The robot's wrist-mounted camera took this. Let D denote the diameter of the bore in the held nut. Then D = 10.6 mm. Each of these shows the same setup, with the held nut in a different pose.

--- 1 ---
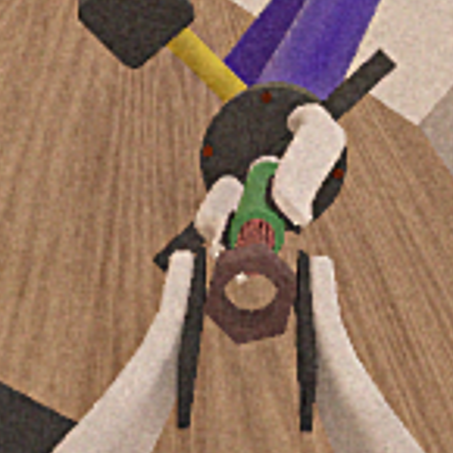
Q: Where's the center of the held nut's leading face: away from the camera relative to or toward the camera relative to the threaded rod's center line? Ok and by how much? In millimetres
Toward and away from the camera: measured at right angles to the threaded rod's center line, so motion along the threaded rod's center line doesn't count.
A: Toward, 4 mm
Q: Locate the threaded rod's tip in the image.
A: (252, 257)
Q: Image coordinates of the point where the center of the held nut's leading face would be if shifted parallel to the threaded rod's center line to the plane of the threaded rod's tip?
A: (258, 241)

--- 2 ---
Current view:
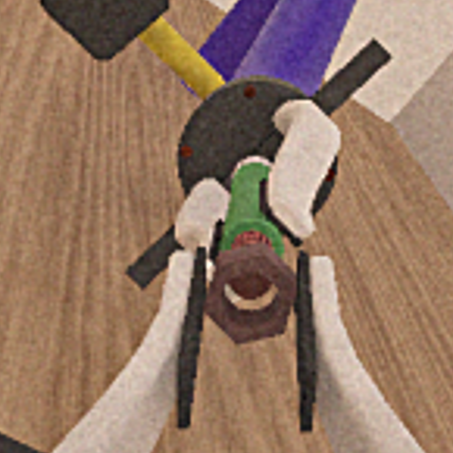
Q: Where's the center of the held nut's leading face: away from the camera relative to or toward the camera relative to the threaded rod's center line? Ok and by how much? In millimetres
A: 0 mm
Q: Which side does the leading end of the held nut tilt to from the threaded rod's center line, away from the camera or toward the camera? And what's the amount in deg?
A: 0°
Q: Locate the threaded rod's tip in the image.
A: (250, 277)
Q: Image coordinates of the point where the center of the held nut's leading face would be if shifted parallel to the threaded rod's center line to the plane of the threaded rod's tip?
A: (251, 277)

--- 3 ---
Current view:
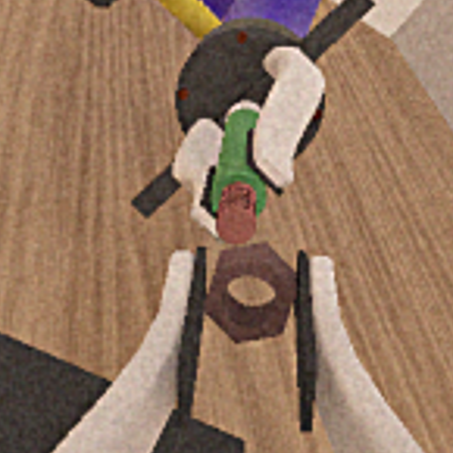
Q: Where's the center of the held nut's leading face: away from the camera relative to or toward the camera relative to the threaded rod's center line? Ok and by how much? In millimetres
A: 0 mm
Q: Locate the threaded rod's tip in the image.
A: (235, 226)
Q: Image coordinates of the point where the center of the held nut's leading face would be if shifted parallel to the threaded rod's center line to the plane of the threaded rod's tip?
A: (254, 225)

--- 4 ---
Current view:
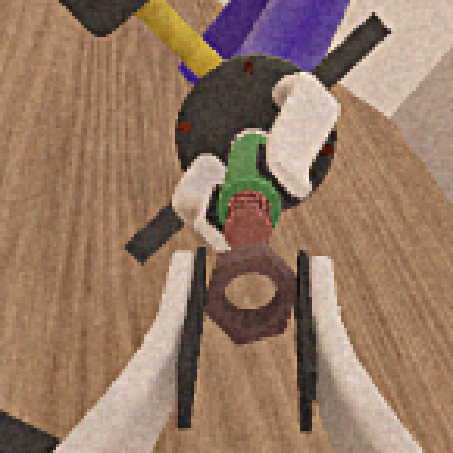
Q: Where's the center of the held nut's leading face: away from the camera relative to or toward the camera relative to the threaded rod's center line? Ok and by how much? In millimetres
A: Away, 9 mm
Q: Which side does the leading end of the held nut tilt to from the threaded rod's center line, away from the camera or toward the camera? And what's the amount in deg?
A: Toward, 1°
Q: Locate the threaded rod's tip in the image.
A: (247, 231)
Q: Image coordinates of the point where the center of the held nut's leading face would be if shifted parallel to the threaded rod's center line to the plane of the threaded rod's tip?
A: (250, 276)

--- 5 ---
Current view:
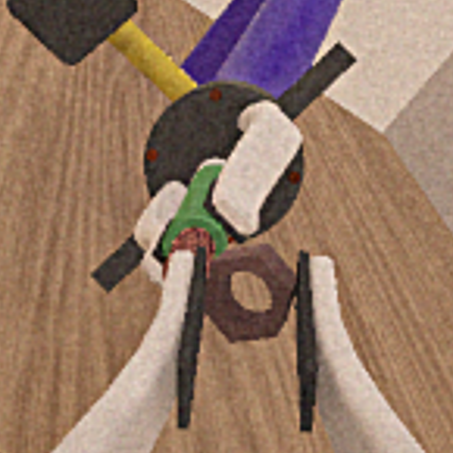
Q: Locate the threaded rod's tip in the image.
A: (186, 272)
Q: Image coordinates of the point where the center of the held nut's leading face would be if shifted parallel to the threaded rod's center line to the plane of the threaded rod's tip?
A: (256, 276)

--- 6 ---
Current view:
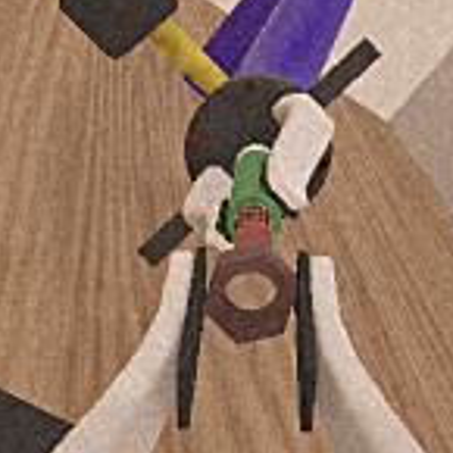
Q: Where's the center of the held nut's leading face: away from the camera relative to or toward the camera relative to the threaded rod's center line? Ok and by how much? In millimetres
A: 0 mm
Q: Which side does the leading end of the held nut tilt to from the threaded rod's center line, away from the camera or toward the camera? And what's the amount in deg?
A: 0°
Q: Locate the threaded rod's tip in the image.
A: (252, 241)
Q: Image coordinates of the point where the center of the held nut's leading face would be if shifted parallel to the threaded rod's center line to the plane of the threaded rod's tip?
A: (252, 241)

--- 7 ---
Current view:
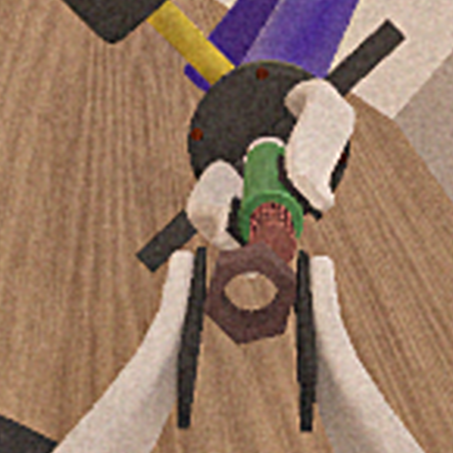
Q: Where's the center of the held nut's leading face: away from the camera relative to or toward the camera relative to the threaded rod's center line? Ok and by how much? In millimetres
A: Away, 7 mm
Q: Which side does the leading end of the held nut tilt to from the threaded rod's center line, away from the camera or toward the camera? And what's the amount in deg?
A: 0°
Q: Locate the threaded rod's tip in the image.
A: (272, 247)
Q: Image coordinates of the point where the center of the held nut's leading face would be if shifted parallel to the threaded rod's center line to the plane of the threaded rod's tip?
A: (251, 281)
